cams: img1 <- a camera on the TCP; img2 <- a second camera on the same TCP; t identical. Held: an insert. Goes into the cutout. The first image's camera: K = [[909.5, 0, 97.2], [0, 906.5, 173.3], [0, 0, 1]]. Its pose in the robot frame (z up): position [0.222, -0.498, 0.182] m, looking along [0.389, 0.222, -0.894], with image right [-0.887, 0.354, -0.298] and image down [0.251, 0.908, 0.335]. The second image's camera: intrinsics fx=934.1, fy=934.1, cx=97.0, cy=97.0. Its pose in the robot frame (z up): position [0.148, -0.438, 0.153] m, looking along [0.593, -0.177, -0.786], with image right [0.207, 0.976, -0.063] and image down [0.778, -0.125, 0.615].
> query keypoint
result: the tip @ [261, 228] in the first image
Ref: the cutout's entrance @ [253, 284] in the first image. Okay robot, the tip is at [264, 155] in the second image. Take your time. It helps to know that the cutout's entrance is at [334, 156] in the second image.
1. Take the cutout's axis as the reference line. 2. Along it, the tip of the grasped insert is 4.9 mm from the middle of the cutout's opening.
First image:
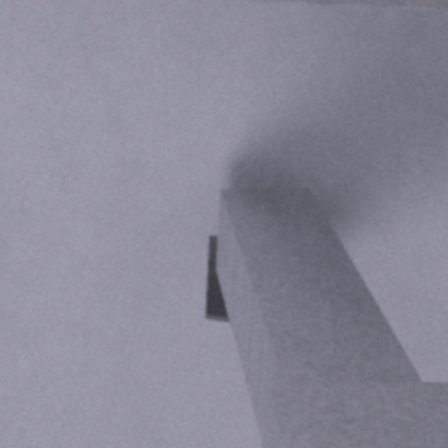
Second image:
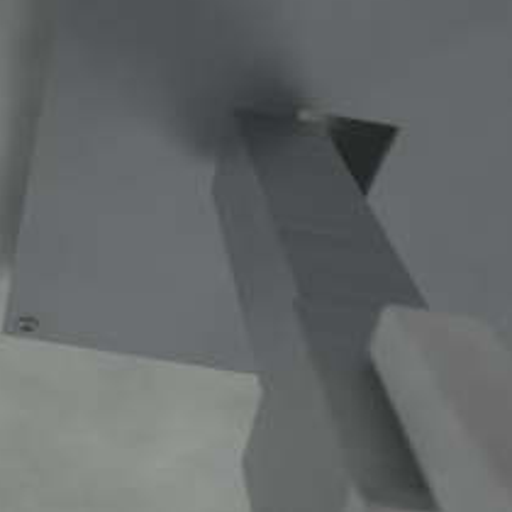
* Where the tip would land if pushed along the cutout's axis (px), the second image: [262, 137]
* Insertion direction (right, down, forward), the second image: [0.06, -0.62, 0.79]
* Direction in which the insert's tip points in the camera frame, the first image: [0.00, -0.36, 0.93]
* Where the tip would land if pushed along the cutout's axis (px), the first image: [265, 219]

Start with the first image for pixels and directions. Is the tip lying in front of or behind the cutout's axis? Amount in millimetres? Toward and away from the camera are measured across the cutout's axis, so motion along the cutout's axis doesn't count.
14.2 mm in front

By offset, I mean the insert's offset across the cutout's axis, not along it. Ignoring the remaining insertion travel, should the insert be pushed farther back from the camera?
Yes.
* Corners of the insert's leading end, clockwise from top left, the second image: [231, 106], [320, 121], [297, 202], [210, 187]
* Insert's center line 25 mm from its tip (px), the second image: [291, 221]
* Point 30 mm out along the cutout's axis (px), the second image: [359, 278]

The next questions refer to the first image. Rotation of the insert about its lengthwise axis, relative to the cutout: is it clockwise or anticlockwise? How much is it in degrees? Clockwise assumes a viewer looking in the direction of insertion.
0°

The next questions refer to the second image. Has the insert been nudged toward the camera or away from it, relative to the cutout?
Toward it
